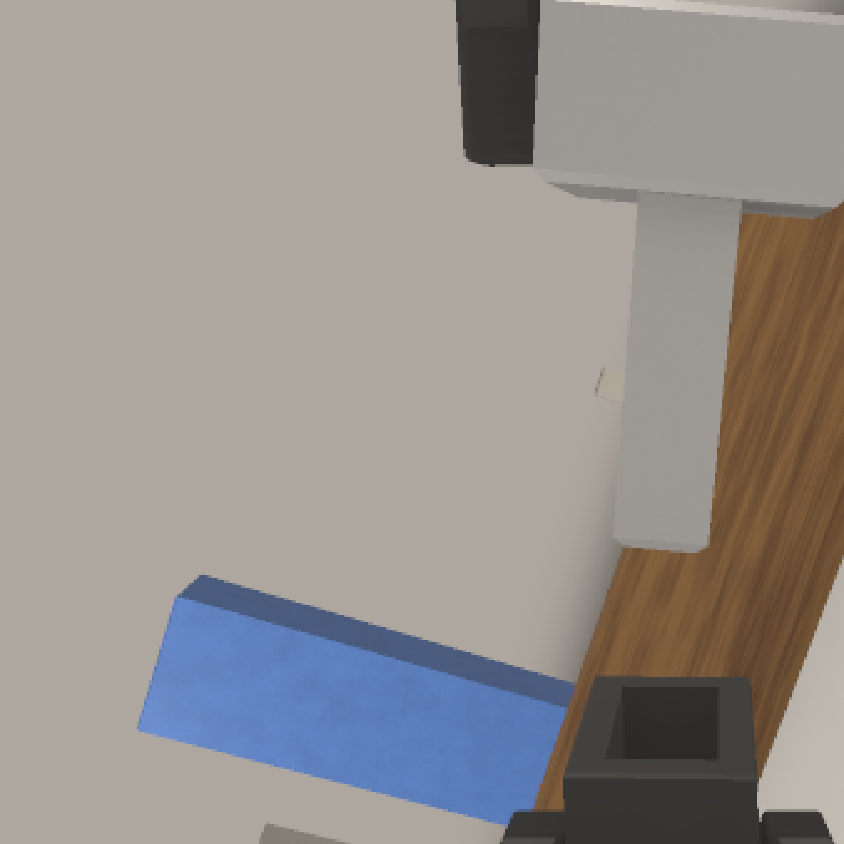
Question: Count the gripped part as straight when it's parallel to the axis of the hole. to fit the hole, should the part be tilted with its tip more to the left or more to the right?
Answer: right

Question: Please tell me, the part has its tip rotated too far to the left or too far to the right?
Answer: Too far to the left.

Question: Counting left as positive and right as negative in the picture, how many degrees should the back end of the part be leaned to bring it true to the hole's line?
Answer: 5.4°

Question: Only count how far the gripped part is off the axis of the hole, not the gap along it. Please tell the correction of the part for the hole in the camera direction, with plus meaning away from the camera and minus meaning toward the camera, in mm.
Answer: +6 mm

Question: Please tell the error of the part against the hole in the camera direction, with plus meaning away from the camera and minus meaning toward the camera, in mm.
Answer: -6 mm
